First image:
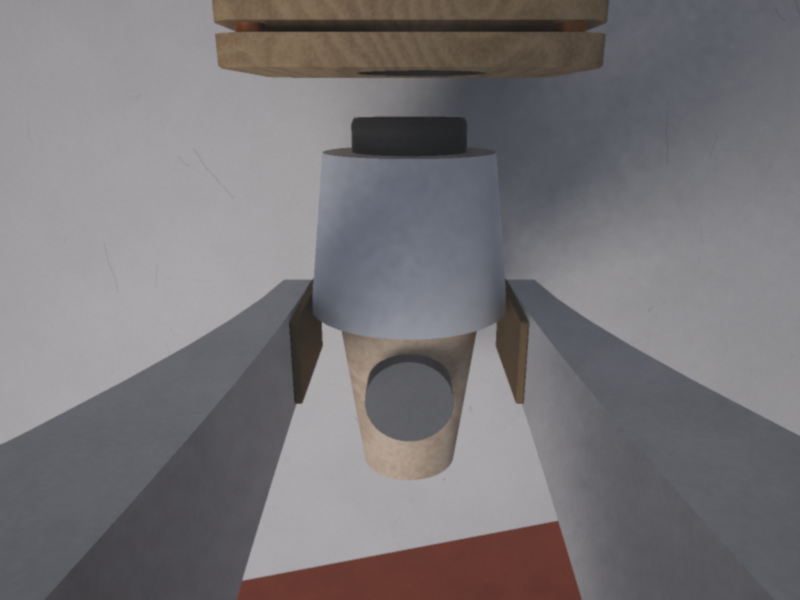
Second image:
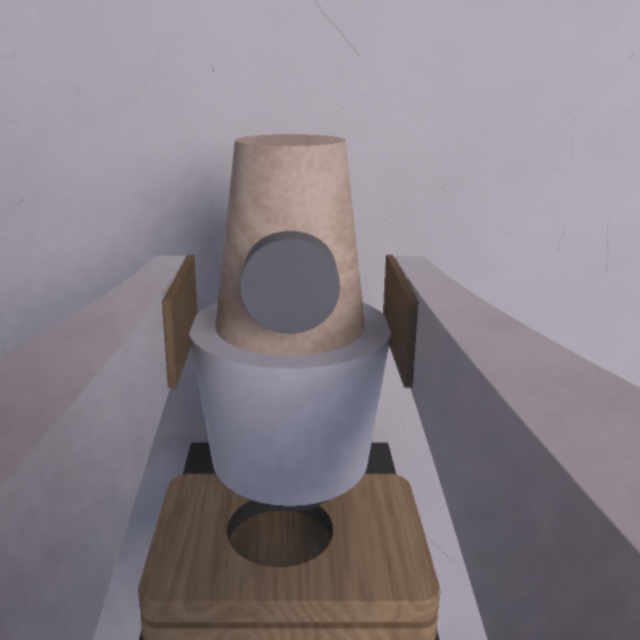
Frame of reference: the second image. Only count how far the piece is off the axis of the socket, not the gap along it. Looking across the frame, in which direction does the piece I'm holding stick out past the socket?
To the right.
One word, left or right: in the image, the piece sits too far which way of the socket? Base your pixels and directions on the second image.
right
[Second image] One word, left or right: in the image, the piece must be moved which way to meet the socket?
left
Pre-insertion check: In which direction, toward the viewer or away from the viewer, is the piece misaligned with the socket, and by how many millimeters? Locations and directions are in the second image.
Away from the viewer, 6.9 mm
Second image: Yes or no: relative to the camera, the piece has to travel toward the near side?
Yes
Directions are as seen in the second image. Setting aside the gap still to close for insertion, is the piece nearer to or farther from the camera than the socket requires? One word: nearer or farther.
farther
